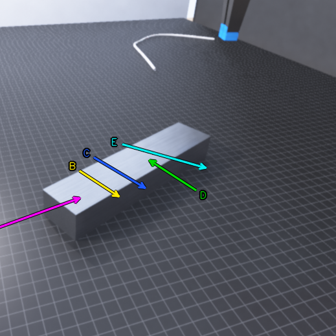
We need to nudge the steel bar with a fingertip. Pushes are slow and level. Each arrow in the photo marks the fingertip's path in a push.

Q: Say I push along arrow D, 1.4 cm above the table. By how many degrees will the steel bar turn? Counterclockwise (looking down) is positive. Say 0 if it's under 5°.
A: 21
